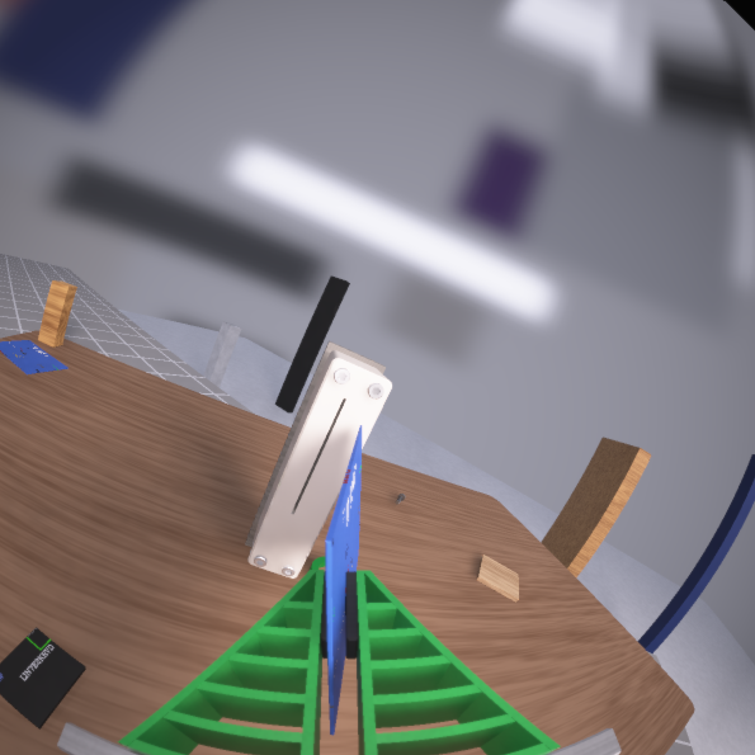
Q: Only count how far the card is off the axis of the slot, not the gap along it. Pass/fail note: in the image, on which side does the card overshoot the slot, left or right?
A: Right
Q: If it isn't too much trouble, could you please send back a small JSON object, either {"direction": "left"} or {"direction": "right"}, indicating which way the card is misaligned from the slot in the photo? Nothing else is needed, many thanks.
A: {"direction": "right"}
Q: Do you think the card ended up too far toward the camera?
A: No
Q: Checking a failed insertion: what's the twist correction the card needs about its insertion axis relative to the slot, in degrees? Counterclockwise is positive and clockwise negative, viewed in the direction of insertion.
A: -23°
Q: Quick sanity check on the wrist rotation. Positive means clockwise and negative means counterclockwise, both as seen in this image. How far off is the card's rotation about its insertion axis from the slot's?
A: -23°
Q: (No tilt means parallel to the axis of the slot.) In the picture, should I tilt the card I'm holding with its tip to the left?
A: Yes
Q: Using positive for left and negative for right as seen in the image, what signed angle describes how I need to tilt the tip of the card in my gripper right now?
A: 9°
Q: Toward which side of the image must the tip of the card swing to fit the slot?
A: Left
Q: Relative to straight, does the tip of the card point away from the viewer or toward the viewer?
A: away
